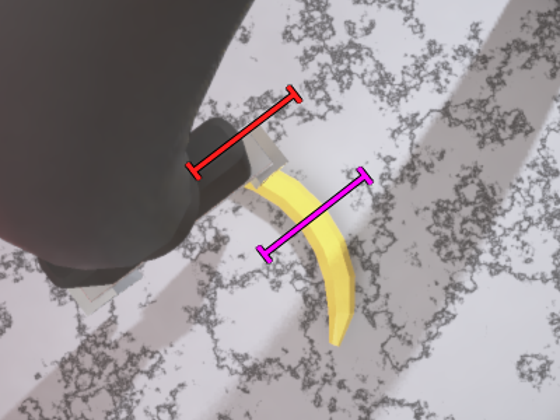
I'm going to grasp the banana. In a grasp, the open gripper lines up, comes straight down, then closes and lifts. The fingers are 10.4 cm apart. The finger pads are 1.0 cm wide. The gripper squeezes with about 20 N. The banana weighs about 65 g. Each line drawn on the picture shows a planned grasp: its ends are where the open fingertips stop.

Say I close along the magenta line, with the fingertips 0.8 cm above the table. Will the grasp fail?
No
